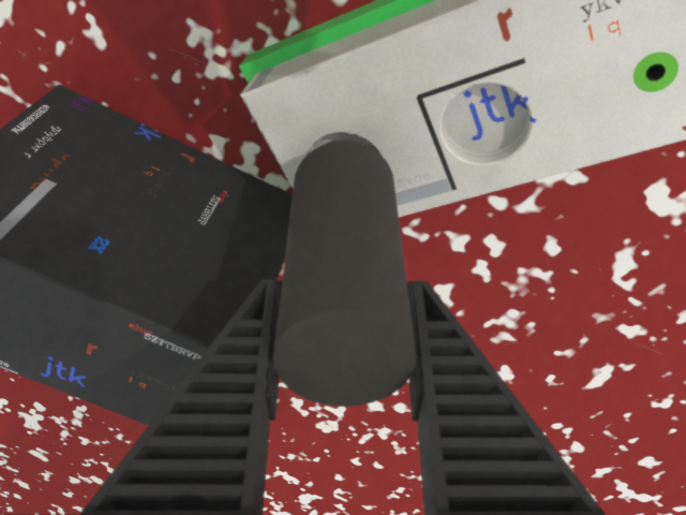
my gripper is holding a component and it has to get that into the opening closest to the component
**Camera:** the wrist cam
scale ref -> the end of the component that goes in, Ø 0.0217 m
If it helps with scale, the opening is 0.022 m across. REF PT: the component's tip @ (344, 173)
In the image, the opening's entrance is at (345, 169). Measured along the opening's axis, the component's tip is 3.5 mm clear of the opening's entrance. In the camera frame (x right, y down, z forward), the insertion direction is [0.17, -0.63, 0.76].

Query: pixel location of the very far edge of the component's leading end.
(334, 204)
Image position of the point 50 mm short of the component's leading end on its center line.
(344, 296)
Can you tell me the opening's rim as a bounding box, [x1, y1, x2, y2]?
[306, 133, 384, 202]
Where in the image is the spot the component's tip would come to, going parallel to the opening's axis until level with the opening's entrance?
(346, 166)
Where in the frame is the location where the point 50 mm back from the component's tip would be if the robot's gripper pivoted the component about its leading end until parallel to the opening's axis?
(303, 295)
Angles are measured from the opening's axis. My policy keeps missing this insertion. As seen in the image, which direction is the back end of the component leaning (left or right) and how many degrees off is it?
Right, 9 degrees
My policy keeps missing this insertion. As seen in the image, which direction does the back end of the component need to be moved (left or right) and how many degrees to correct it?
Left, 9 degrees
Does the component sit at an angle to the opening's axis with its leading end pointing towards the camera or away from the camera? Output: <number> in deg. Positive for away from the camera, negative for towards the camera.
+3
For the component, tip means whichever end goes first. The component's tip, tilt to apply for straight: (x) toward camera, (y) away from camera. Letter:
x
